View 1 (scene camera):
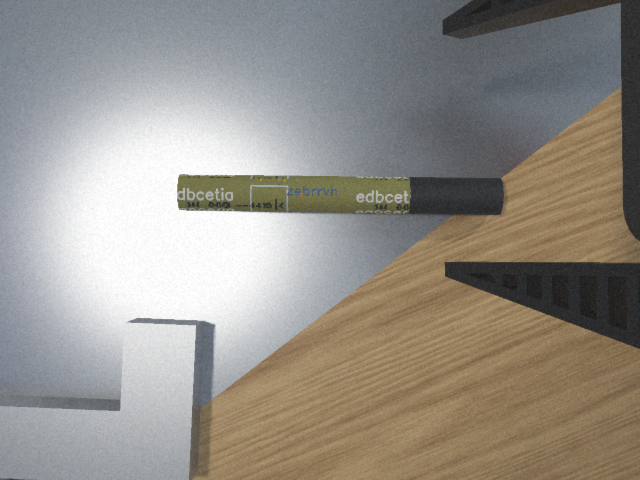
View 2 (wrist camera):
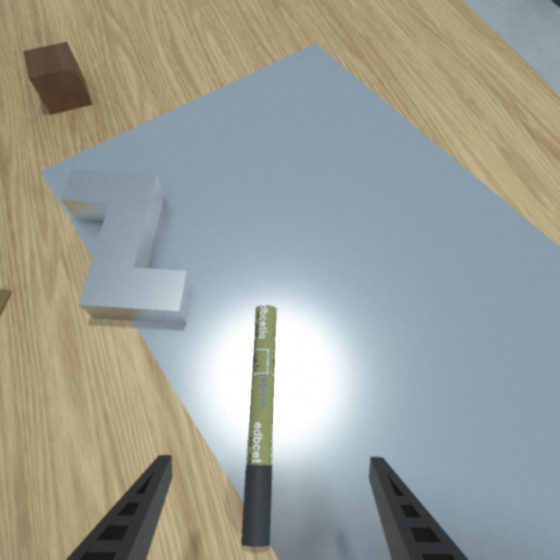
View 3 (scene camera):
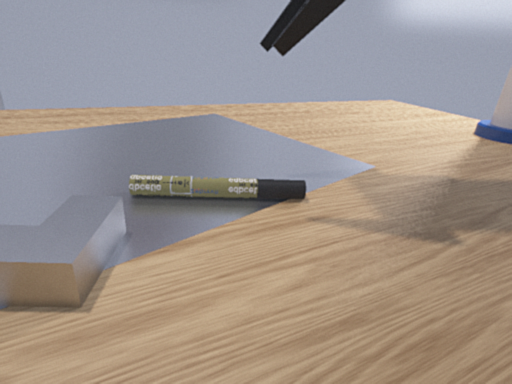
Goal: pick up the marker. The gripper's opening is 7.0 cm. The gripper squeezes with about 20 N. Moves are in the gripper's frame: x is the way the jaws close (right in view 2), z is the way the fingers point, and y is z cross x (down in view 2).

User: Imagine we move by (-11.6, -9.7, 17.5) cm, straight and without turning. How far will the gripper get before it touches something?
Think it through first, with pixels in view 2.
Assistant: Path of the gripper's tip: (271, 466) to (114, 180)
Height above the table: 11.4 cm to 4.2 cm
Nothing is in the way.
Answer: All the way

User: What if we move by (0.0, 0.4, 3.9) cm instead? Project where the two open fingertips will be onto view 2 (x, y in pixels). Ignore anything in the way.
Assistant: (194, 413) and (349, 414)
